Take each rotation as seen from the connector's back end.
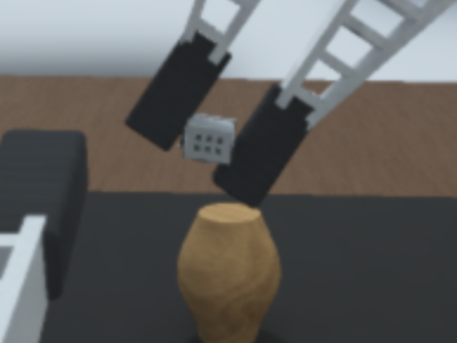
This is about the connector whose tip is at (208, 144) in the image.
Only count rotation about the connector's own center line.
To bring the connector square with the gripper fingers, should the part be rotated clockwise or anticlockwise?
anticlockwise
